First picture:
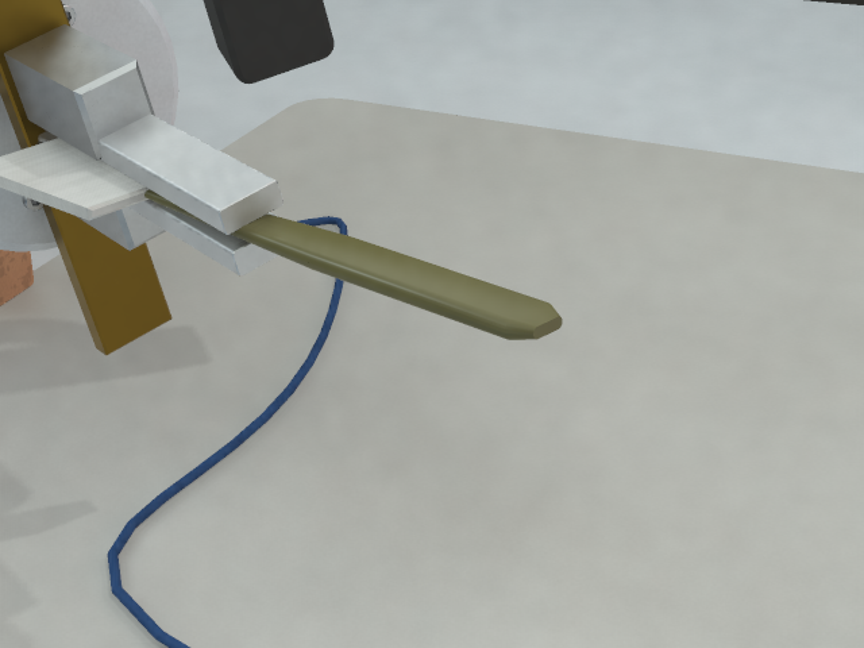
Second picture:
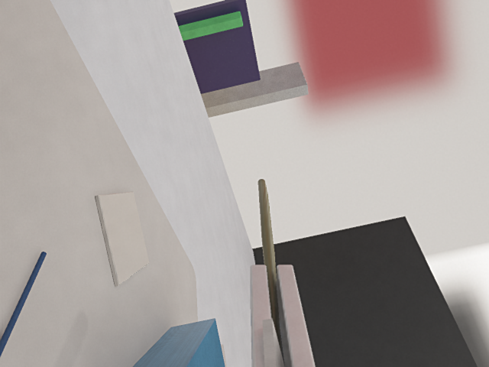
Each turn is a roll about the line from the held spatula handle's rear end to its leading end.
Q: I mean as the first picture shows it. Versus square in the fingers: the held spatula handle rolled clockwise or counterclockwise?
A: Clockwise

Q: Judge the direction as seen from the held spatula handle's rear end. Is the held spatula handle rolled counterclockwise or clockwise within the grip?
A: Counterclockwise

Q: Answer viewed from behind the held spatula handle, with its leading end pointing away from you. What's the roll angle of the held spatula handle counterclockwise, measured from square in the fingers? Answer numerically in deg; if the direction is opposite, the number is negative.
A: 13

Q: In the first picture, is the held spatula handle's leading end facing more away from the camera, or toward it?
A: Toward

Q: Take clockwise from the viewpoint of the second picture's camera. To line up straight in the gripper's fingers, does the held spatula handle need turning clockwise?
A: Yes
